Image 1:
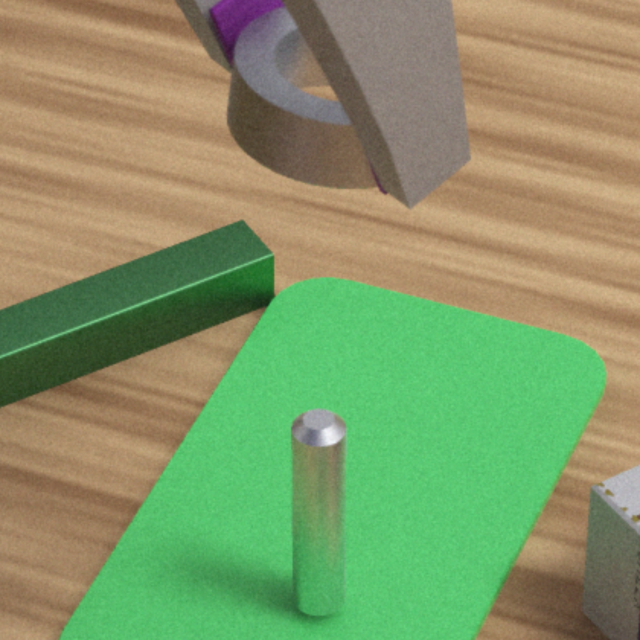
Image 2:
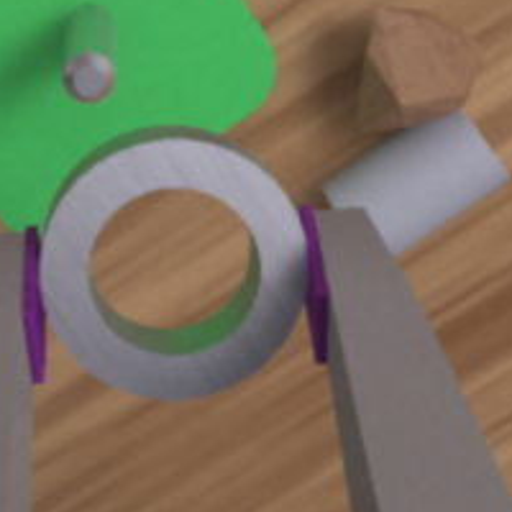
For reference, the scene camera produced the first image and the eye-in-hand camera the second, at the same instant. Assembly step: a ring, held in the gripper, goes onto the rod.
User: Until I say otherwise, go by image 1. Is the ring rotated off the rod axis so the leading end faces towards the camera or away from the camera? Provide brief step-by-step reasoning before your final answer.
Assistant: If it were straight, the ring would be seen about 52° from end-on
It's seen about 56° from end-on
Its rear end leans 56 - 52 = 4° away from the camera, so its leading end points towards the camera
So: Towards
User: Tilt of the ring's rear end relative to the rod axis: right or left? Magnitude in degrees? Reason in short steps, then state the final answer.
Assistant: Leading end at (335, 126)
10 mm back along its center line: (344, 64)
If it were straight, that would be at (335, 66)
The difference has a component of 9.0 px right
At about 7.59 px/mm, that's 9.0 / 7.59 = 1.2 mm
Its rear end leans asin(1.2 / 10) = 7° that way, so its leading end points left
So: Right, 7 degrees
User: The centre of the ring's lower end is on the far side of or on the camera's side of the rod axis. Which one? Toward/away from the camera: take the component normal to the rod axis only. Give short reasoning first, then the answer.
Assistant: Image 1: leading end at (335, 126), rod at (318, 419)
Image 2: leading end at (168, 250), rod at (89, 81)
Let g be the gap along the axis, d the offset away from image 1's camera, and s the offset to the right in image 1
s ≈ 2.3 mm
In image 1 it looks 39.4 mm out along the axis: 0.74 g + 0.67 d = 39.4
In image 2 it looks 9.4 mm across the axis (right is positive): -0.85 d + 0.53 s = 9.4
Solving: g = 62.0 mm, d = -9.6 mm
So: Camera's side
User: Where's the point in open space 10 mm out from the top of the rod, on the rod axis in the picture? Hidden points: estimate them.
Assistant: (318, 368)
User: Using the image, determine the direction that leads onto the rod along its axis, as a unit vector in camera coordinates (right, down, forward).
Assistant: [0.07, 0.73, 0.68]
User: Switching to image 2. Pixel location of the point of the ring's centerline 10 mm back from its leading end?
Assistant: (174, 271)
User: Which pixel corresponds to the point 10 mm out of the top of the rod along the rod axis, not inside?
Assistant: (88, 99)
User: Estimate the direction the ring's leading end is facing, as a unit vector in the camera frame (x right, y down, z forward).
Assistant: [-0.03, -0.23, 0.97]
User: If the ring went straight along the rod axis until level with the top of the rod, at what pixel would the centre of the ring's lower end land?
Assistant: (150, 103)
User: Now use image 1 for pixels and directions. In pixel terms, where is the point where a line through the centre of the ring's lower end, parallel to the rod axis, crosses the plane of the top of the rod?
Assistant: (334, 464)
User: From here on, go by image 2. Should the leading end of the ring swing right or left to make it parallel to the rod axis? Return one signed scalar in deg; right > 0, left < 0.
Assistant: +1
